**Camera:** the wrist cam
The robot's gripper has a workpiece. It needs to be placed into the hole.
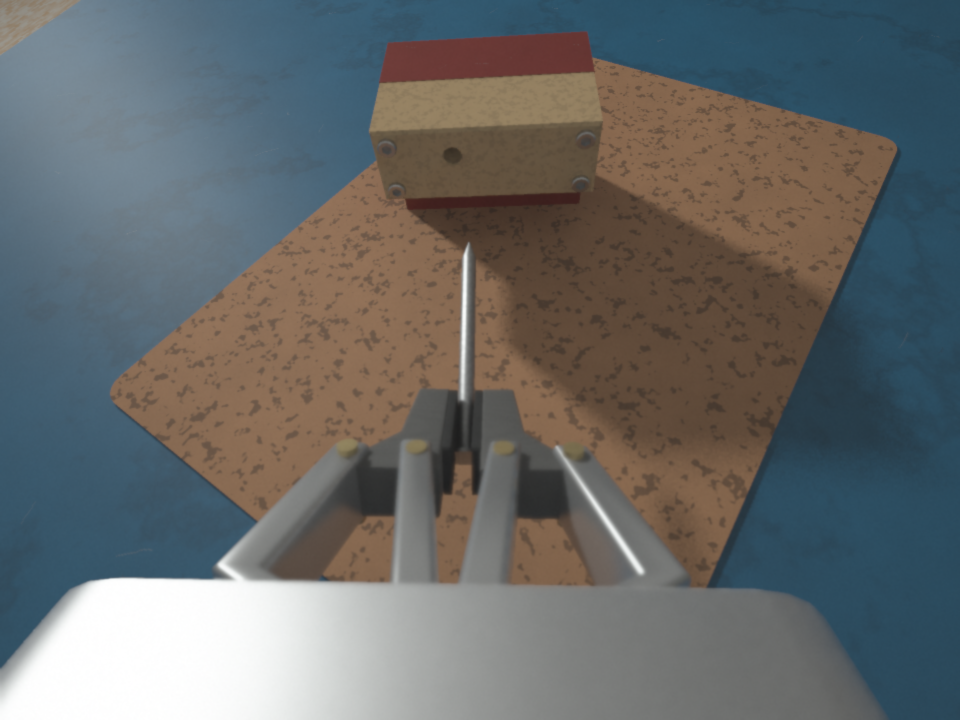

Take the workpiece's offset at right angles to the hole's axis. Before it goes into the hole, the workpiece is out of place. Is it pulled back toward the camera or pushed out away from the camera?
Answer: Pushed out
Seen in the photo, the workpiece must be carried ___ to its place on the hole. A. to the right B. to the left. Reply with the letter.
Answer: B
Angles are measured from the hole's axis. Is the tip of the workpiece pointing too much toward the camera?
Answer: Yes
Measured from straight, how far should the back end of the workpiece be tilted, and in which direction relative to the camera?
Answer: 2°, toward the camera
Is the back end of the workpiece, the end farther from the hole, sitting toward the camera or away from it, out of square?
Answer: Away from it
